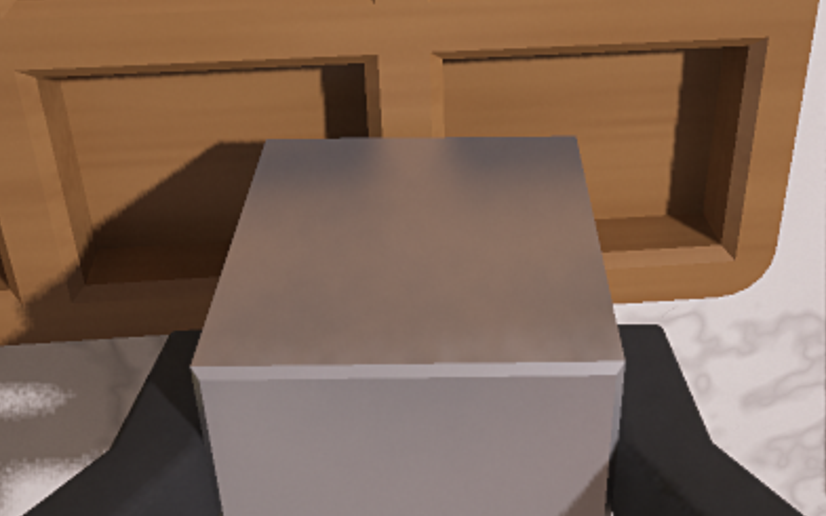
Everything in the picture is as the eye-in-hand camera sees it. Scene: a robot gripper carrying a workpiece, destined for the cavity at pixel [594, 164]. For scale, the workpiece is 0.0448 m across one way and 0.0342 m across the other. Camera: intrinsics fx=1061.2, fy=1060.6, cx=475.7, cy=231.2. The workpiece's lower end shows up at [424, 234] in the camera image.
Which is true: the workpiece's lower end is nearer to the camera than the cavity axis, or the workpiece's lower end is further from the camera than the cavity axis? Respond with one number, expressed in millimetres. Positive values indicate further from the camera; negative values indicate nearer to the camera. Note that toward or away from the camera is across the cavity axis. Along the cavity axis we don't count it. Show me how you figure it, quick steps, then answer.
Leading end at [424, 234], cavity at [594, 164]
Gap along the axis ≈ 2.2 mm
Pushed straight in, it lands at [424, 227]
Its miss has a component of 14.7 px further from the camera
Scale that way ≈ 5.56 px/mm
Offset = 14.7 / 5.56 = 2.6 mm
So: +2.6
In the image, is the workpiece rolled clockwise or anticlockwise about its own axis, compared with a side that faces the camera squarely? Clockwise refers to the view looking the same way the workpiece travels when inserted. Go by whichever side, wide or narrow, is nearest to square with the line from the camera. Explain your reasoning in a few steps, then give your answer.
Across its leading end, its midline runs from [285, 236] to [563, 232]
Square to the camera, that would run from [284, 228] to [563, 240]
So it's rolled about 4° anticlockwise
So: anticlockwise
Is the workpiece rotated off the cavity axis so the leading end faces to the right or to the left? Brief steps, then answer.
Leading end at [424, 234]
50 mm back along its center line: [414, 466]
If it were straight, that would be at [455, 463]
The difference has a component of 39.6 px to the left
At about 8.74 px/mm, that's 39.6 / 8.74 = 4.5 mm
Its tail end leans asin(4.5 / 50) = 5° that way, so its leading end points to the right
So: right
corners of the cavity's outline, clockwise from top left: [443, 64], [753, 50], [724, 251], [447, 269]
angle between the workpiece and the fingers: 0°
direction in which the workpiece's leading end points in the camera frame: [-0.02, -0.53, 0.85]
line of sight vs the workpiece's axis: 32°
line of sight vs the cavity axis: 31°
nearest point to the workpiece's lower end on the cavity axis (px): [597, 171]
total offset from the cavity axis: 28.0 mm
